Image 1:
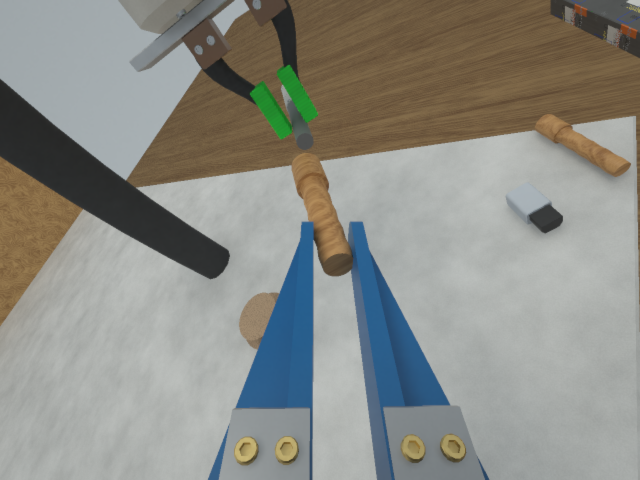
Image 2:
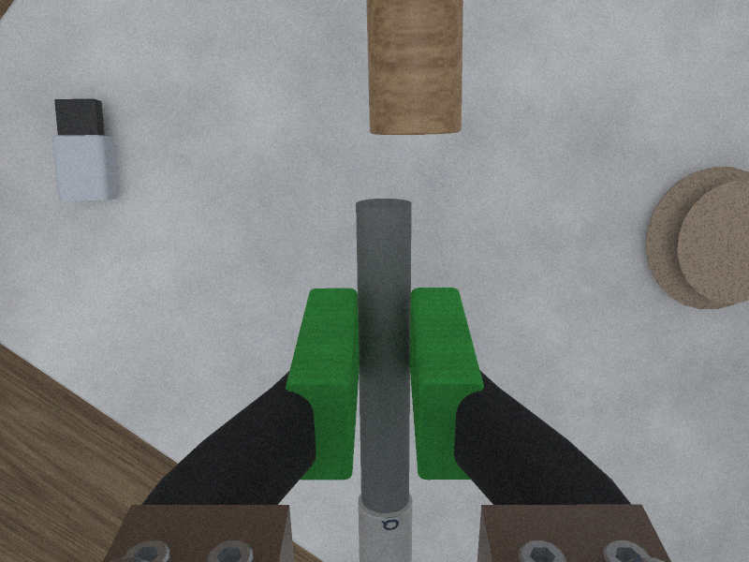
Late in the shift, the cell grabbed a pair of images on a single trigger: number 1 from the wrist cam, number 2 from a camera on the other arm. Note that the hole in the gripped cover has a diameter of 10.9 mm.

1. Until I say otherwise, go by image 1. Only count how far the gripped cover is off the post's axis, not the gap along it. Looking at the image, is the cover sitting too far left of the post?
Yes
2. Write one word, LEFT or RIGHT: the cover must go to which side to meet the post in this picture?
RIGHT
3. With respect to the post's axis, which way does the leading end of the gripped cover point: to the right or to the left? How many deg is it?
1 degree left
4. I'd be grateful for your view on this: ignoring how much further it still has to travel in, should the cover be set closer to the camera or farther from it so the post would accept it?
closer
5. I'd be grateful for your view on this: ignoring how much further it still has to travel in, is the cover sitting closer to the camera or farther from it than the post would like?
farther
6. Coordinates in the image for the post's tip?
(305, 141)
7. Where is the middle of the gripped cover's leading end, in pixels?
(306, 166)
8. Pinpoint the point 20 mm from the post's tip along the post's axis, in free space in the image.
(309, 156)
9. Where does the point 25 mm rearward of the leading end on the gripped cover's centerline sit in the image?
(313, 189)
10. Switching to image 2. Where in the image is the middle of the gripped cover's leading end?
(415, 132)
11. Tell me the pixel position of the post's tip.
(383, 203)
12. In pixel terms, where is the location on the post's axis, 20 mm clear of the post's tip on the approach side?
(383, 87)
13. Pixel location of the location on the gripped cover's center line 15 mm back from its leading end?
(414, 47)
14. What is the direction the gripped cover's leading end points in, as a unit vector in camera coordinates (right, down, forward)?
[0.02, 0.96, 0.28]
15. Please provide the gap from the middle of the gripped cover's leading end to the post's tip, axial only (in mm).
11.9
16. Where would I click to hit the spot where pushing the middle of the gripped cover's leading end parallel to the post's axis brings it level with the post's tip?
(414, 195)
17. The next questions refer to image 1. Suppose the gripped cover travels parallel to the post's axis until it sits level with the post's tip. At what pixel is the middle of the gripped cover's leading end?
(303, 157)
